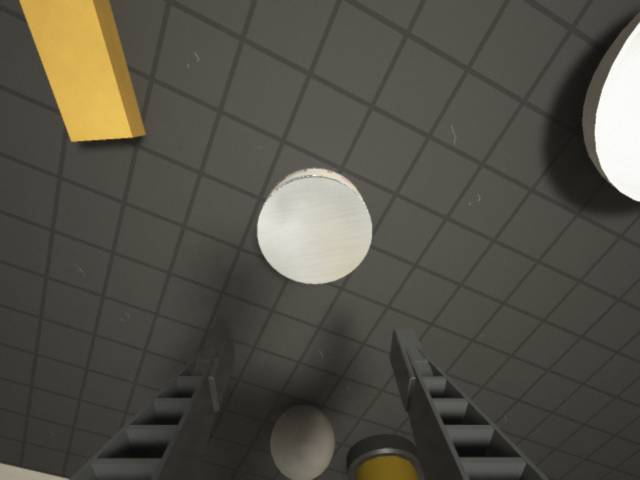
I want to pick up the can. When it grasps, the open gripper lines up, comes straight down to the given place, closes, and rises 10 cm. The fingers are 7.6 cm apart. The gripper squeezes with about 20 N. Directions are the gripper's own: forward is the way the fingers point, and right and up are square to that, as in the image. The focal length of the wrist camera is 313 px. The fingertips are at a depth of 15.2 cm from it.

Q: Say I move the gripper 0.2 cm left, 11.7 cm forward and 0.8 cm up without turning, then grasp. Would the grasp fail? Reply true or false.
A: true
